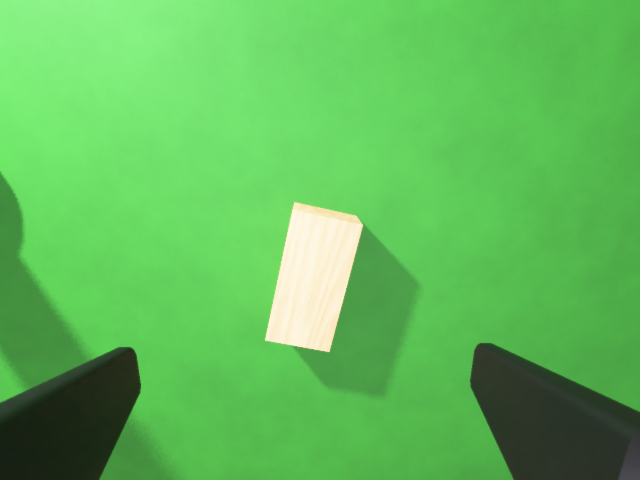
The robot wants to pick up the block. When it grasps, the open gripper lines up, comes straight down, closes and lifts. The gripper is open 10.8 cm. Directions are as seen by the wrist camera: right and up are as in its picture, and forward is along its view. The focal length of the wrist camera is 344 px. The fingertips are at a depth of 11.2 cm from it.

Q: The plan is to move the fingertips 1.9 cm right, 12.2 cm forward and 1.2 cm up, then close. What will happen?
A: It's held firmly, and lifts cleanly.

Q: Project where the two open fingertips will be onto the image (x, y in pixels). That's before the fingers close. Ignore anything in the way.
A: [262, 283] and [421, 283]

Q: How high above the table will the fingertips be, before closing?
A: 2.1 cm

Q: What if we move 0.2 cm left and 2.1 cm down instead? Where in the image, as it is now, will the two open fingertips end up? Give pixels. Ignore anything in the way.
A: [133, 436] and [467, 429]

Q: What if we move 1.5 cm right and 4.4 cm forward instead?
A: [224, 332] and [462, 330]

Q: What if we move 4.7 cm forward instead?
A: [192, 331] and [427, 329]
